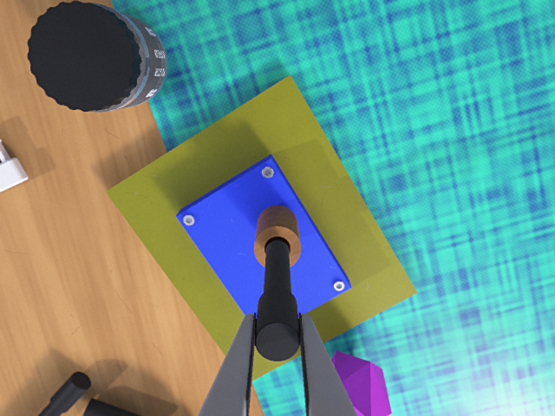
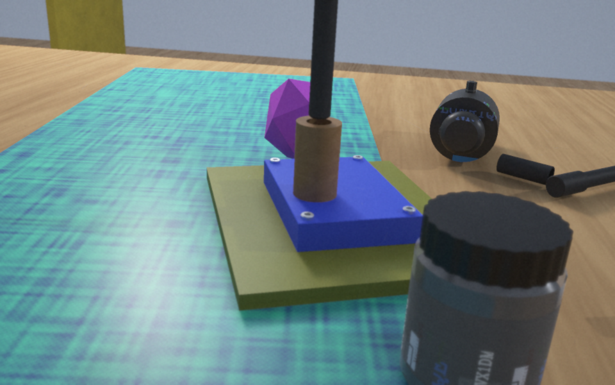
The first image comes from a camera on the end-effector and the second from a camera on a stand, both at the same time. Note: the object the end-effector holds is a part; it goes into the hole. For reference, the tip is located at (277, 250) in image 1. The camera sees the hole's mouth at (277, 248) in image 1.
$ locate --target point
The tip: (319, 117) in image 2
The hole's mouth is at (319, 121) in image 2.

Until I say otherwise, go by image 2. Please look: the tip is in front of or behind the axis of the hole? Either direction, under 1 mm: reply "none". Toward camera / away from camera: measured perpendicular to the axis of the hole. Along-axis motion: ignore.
none
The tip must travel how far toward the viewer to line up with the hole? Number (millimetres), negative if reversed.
0.0
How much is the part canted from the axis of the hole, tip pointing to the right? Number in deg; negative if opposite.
0
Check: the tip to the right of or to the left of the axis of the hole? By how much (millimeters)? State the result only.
0.0 mm
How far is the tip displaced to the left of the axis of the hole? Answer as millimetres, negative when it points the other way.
0.0
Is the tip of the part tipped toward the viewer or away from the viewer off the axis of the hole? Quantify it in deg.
0 deg
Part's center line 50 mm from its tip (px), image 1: (277, 298)
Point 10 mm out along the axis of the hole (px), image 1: (277, 256)
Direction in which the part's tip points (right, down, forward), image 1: [0.00, -0.27, 0.96]
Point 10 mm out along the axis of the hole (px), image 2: (320, 101)
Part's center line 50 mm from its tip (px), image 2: (325, 10)
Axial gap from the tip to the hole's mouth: 2.2 mm
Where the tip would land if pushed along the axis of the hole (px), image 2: (319, 121)
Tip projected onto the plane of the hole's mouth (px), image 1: (277, 248)
